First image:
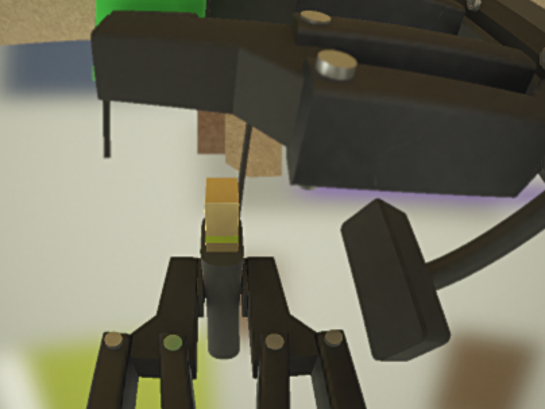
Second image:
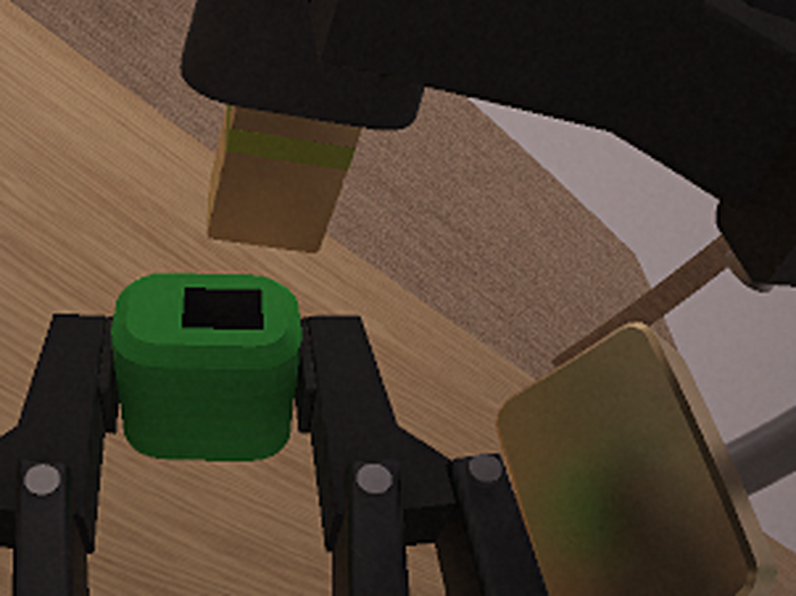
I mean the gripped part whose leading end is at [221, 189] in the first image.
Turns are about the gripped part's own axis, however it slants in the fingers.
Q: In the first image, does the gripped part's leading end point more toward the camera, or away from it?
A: Toward
